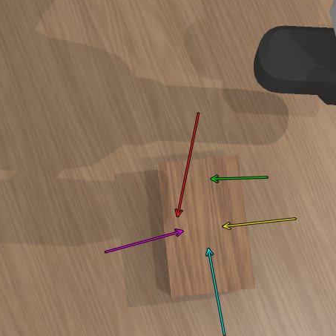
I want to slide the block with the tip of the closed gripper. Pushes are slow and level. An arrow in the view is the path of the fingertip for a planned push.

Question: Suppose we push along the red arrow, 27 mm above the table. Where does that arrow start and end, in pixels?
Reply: From (198, 113) to (177, 215)

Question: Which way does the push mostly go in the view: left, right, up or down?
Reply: down

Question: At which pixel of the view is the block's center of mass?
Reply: (203, 226)

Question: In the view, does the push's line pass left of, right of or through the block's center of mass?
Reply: Left of it

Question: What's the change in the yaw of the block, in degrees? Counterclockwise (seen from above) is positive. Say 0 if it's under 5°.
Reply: 16
